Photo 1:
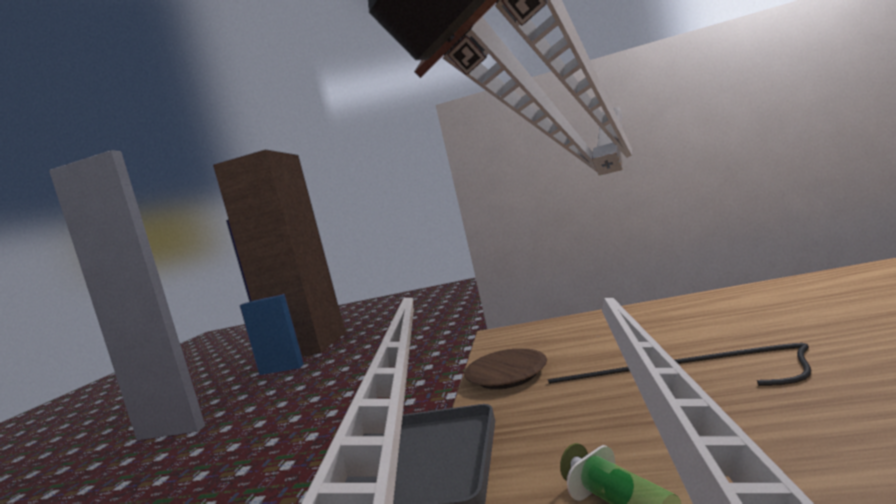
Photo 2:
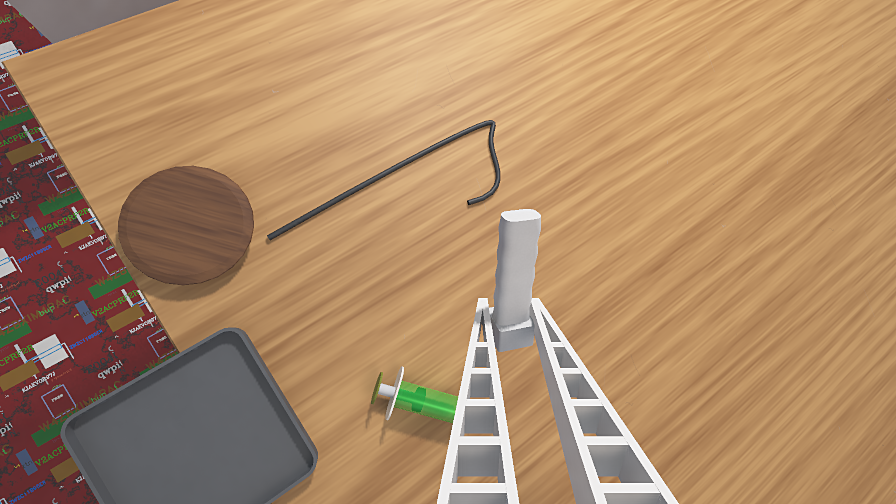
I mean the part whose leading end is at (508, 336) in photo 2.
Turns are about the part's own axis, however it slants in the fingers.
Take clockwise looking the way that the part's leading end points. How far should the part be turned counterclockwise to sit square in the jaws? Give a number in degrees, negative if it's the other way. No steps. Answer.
-16

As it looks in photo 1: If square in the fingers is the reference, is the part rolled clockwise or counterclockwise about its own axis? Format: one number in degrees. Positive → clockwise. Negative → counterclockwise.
16

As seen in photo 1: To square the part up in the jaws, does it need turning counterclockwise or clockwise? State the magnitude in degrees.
Counterclockwise, 16°

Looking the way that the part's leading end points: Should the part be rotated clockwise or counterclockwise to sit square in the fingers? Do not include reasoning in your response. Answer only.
Clockwise
